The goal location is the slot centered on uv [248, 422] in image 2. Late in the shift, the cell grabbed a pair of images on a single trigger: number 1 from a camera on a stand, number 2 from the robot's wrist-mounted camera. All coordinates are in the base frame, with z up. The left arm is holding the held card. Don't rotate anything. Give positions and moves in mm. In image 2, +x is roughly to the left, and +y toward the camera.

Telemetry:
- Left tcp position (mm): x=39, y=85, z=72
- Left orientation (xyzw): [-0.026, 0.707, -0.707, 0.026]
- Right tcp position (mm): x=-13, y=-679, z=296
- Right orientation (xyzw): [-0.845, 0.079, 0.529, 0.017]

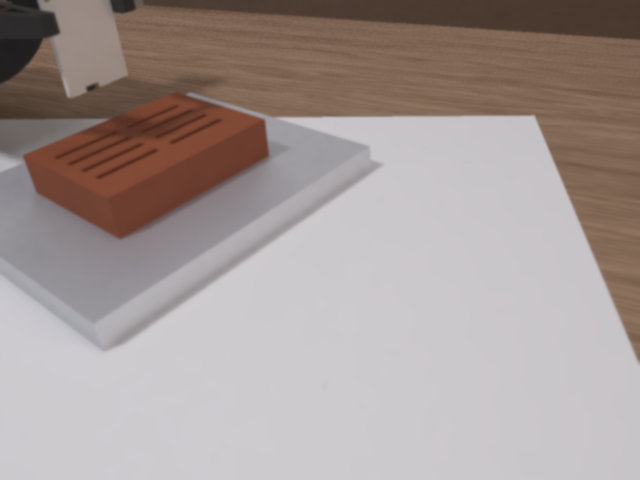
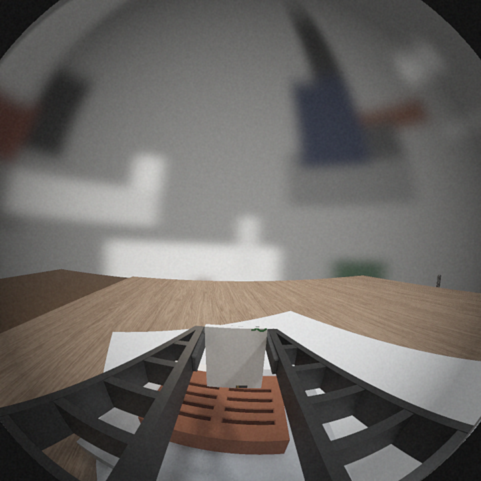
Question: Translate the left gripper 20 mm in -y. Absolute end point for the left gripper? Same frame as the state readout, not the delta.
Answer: x=39, y=65, z=72
